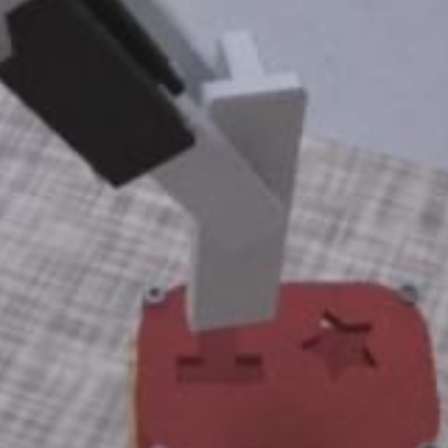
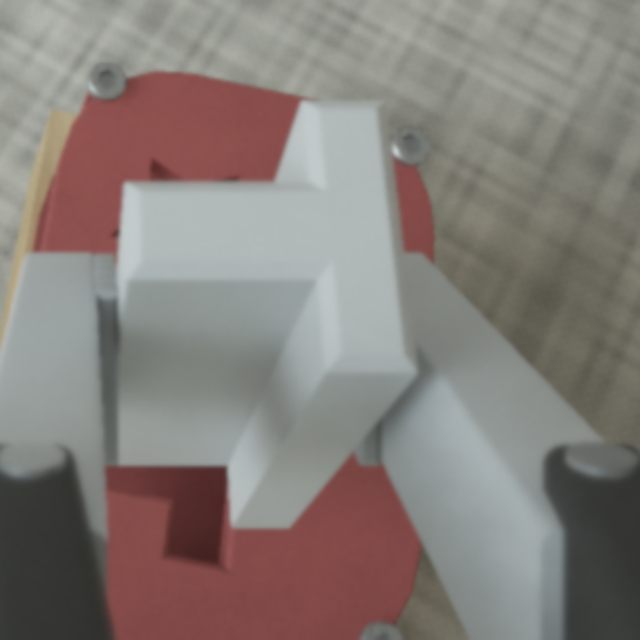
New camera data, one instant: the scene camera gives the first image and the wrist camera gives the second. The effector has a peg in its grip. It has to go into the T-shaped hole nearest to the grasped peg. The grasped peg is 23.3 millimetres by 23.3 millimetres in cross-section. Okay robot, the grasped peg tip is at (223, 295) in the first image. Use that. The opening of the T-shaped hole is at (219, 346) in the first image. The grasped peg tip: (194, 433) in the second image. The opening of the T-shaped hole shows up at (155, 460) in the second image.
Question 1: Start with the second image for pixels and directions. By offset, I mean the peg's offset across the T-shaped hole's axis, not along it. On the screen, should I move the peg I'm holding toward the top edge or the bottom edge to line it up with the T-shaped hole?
top
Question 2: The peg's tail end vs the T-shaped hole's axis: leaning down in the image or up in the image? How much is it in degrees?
1° up
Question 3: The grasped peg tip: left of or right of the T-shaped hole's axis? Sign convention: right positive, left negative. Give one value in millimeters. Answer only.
-0.1
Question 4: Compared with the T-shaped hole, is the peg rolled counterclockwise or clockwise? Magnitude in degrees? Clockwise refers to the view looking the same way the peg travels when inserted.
10° counterclockwise
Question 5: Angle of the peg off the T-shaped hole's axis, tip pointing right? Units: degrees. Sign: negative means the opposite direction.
7
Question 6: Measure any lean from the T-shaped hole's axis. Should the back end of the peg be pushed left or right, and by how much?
Right, 7°
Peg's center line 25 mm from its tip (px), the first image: (229, 236)
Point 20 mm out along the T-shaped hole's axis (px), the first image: (224, 312)
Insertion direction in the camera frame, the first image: [-0.05, 0.51, 0.86]
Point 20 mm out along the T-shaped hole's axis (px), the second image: (180, 437)
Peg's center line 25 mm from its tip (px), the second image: (208, 391)
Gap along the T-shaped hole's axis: 29.6 mm
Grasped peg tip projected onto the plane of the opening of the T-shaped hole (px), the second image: (155, 467)
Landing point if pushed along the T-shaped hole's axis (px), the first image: (216, 346)
